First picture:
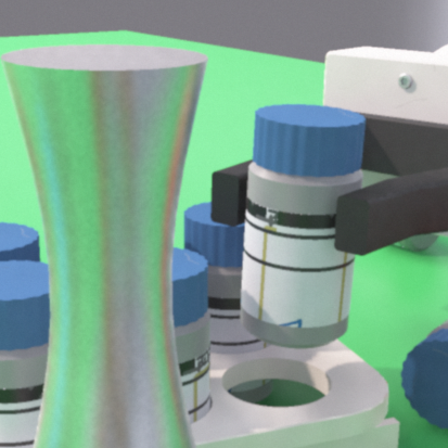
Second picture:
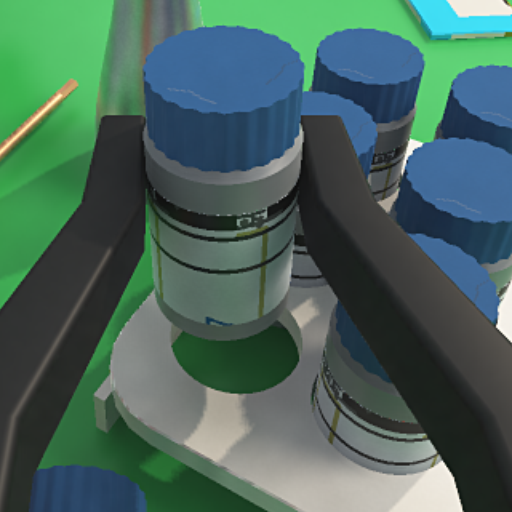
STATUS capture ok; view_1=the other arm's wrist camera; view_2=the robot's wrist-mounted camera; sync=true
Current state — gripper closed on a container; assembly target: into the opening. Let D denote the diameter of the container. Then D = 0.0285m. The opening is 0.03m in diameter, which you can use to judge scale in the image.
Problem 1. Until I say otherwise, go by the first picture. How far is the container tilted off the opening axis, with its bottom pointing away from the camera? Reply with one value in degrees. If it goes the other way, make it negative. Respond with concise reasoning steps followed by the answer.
If it were straight, the container would be seen about 67° from end-on
It's seen about 66° from end-on
Its top leans 67 - 66 = 1° nearer to the camera, so its bottom points further from the camera
=> 1

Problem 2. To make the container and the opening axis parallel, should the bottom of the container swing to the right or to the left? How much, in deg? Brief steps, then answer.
Bottom at (293, 328)
50 mm back along its center line: (307, 143)
If it were straight, that would be at (301, 142)
The difference has a component of 6.9 px to the right
At about 4.05 px/mm, that's 6.9 / 4.05 = 1.7 mm
Its top leans asin(1.7 / 50) = 2° that way, so its bottom points to the left
=> right, 2 degrees

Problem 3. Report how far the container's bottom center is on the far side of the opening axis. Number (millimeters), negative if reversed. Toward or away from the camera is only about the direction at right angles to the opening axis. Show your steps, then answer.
The first picture: bottom at (293, 328), opening at (276, 381)
The second picture: bottom at (221, 292), opening at (236, 336)
Let g be the gap along the axis, d the offset away from the first picture's camera, and s the offset to the right in the first picture
s ≈ 4.0 mm
In the first picture it looks 14.0 mm out along the axis: 0.9 g + 0.44 d = 14.0
In the second picture it looks 8.9 mm out along the axis: 0.62 g - 0.6 d - 0.51 s = 8.9
Solving: g = 16.3 mm, d = -1.4 mm
=> -1.4

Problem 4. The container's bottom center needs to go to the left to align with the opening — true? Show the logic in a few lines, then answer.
Bottom at (293, 328), opening at (276, 381)
Gap along the axis ≈ 16.3 mm
Pushed straight in, it lands at (291, 384)
Its miss has a component of 14.8 px to the right
Scale that way ≈ 3.7 px/mm
Offset = 14.8 / 3.7 = 4.0 mm
=> yes
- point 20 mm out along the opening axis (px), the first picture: (278, 312)
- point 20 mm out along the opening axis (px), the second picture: (241, 277)
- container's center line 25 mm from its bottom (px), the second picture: (222, 206)
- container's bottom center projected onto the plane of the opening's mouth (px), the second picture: (217, 340)

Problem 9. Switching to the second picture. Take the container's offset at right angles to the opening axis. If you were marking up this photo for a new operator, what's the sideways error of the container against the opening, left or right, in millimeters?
Left, 4.0 mm
